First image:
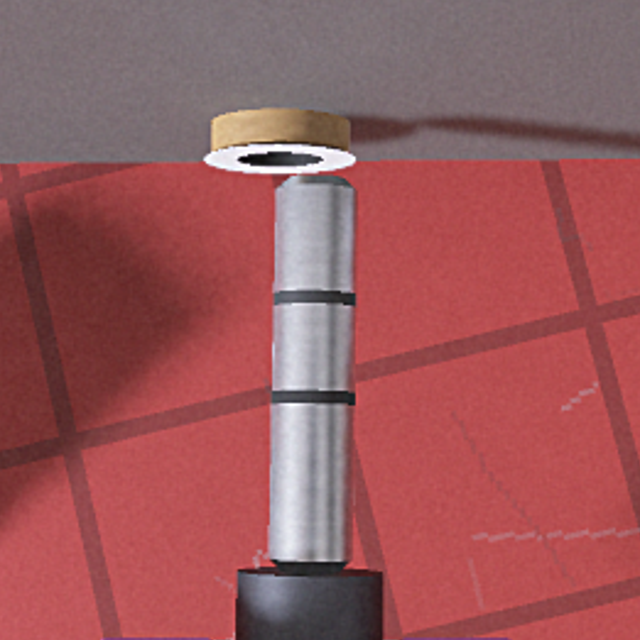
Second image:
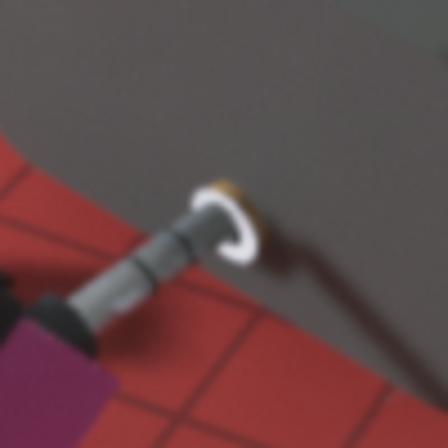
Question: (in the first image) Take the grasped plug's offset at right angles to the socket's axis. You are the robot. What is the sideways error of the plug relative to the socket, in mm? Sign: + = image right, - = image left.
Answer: +2.9 mm

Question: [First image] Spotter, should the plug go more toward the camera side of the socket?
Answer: No
